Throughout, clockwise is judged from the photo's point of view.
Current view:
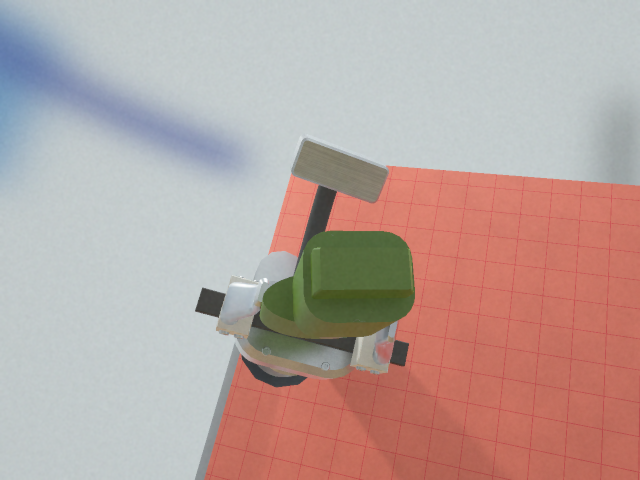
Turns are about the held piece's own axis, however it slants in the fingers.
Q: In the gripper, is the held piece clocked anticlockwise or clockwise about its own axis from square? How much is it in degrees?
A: Anticlockwise, 15 deg
